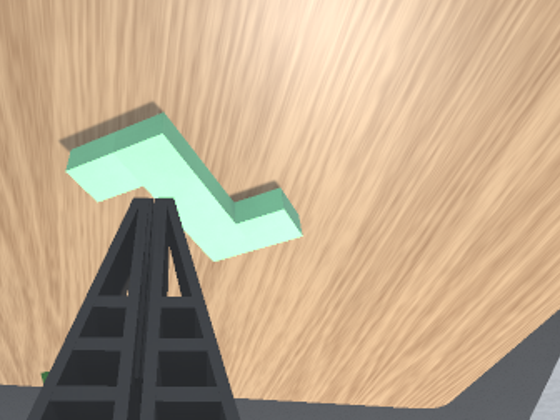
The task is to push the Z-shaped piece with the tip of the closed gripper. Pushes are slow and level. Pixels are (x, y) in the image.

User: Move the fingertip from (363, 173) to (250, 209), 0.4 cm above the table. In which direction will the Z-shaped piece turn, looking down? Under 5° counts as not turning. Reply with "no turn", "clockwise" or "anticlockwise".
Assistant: clockwise
